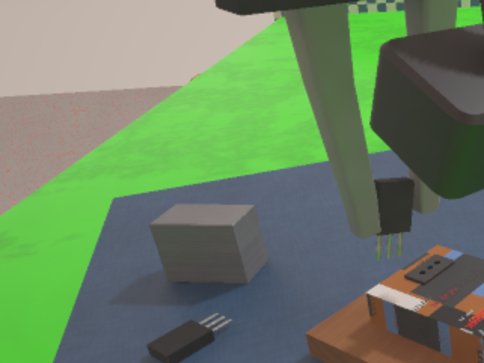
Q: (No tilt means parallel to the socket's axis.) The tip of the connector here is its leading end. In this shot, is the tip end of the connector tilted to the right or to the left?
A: It's tilted to the left.

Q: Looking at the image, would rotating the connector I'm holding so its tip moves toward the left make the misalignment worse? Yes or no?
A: Yes

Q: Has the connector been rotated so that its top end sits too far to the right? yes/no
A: yes

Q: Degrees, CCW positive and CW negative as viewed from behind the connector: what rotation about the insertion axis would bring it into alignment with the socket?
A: 12°

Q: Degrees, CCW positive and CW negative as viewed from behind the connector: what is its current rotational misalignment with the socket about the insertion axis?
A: -12°

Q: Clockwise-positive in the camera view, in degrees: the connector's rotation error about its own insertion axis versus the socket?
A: 12°

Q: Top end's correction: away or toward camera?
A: toward

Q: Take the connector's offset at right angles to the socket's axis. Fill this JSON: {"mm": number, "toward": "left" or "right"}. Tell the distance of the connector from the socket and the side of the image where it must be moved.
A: {"mm": 17, "toward": "right"}

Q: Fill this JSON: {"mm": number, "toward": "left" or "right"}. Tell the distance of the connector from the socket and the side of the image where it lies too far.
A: {"mm": 17, "toward": "left"}

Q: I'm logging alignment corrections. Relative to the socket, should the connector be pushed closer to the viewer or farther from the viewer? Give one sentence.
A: It should be pushed farther from the viewer.

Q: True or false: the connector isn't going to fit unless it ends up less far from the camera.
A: False

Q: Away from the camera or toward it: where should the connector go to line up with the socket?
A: Away from it
